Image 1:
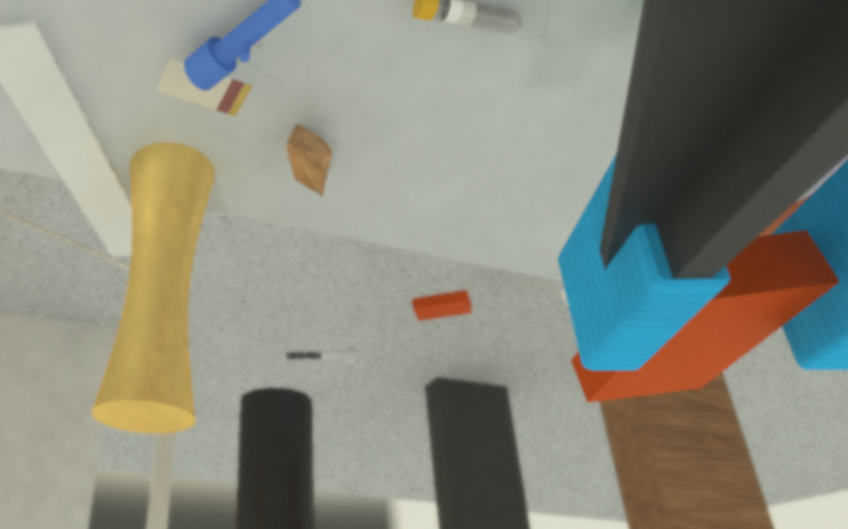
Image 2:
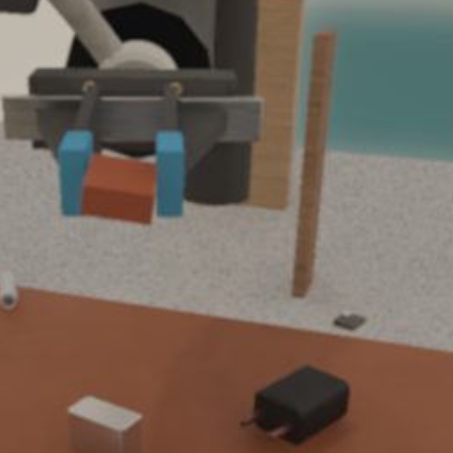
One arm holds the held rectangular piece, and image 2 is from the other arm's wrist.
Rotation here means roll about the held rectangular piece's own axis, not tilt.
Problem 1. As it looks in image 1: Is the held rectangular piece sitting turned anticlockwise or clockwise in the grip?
Anticlockwise
